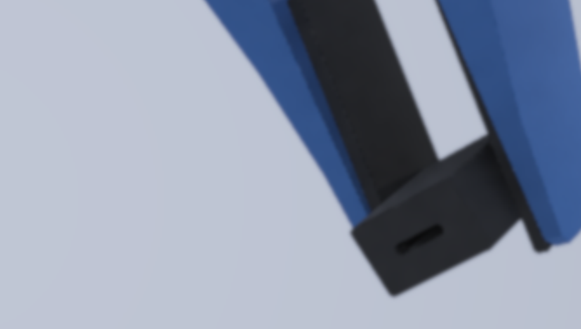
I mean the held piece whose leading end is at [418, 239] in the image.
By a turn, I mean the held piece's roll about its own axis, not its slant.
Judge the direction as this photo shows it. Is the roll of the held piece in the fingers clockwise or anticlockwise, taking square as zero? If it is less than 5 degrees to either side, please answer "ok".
Anticlockwise
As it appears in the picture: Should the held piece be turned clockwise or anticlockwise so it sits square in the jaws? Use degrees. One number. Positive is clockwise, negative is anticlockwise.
12.2
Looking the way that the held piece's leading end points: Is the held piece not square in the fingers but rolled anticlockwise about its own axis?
No
